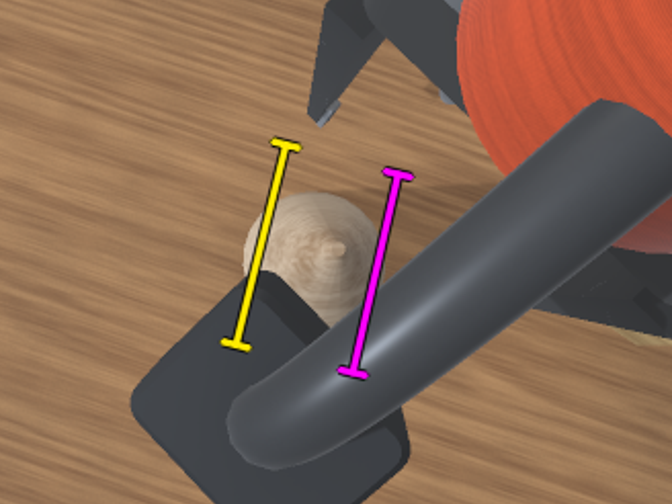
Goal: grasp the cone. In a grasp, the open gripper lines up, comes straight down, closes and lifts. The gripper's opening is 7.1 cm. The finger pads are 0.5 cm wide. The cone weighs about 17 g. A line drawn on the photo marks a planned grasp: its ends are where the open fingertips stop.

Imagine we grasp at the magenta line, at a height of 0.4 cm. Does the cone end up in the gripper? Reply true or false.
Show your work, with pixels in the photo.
Open fingertips: (352, 372) and (398, 174)
Way in: clear.
The fingers overlap it by 0.8 cm from their tips.
They only catch its edge, so the first finger pushes it aside.
Answer: false
